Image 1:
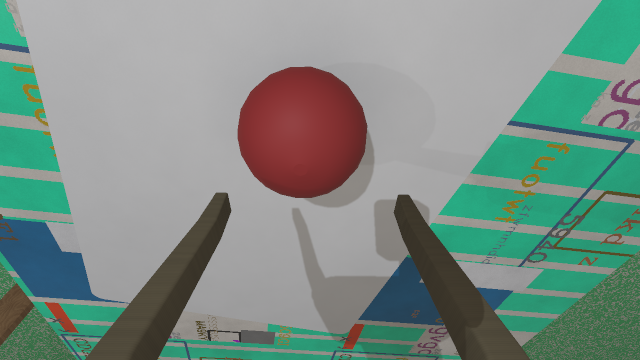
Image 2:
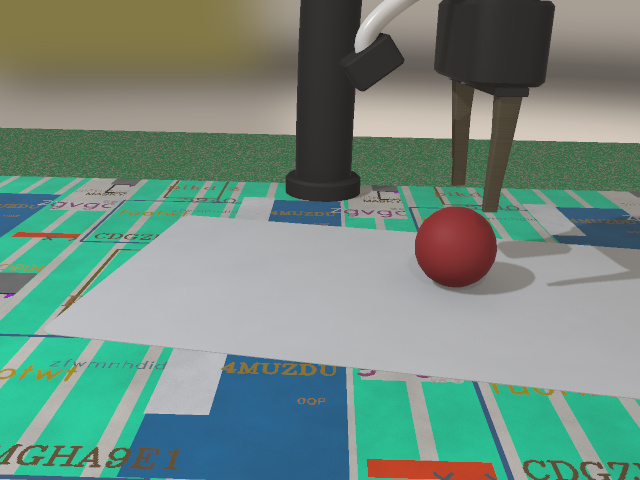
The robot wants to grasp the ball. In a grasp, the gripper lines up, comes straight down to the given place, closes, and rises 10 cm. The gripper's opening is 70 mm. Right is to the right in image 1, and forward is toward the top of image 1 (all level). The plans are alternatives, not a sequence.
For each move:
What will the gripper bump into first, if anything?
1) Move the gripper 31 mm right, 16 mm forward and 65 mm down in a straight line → The ball
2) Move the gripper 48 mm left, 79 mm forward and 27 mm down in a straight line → Nothing
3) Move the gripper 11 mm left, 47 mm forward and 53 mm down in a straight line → Nothing
